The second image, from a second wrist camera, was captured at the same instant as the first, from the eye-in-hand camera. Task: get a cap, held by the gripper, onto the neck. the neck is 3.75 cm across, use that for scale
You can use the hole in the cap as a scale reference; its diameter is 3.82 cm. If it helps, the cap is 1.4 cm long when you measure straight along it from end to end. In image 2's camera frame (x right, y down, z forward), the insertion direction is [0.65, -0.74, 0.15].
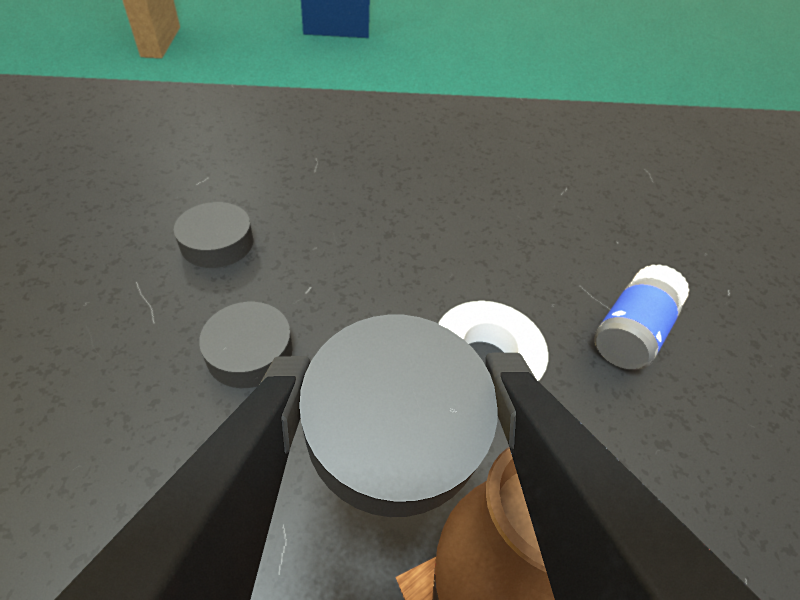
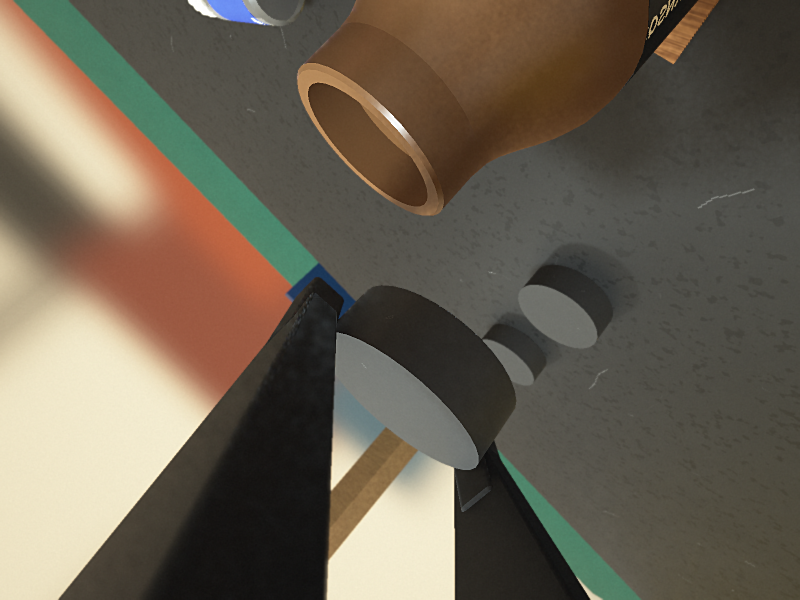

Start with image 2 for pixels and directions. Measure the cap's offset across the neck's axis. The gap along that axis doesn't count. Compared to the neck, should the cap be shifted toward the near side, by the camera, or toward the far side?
Toward the near side, 15.9 mm.
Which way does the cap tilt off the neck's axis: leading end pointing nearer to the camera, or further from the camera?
Further
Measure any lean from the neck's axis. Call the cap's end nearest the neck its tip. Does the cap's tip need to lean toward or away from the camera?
It needs to lean toward the camera.
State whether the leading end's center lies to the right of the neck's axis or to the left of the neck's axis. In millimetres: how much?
38.9 mm right
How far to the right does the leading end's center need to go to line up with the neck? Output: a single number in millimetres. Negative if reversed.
-38.9
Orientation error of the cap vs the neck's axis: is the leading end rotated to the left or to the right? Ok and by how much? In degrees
2° right
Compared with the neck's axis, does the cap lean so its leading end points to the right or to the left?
Right
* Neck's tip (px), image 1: [562, 498]
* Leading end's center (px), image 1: [395, 422]
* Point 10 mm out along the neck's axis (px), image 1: [570, 476]
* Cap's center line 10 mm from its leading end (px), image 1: [398, 405]
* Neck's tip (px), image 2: [367, 149]
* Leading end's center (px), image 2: [434, 354]
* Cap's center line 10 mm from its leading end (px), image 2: [407, 387]
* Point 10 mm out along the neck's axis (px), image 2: [333, 186]
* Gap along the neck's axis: 19.8 mm
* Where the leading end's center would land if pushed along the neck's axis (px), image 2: [488, 289]
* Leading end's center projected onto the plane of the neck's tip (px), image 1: [396, 469]
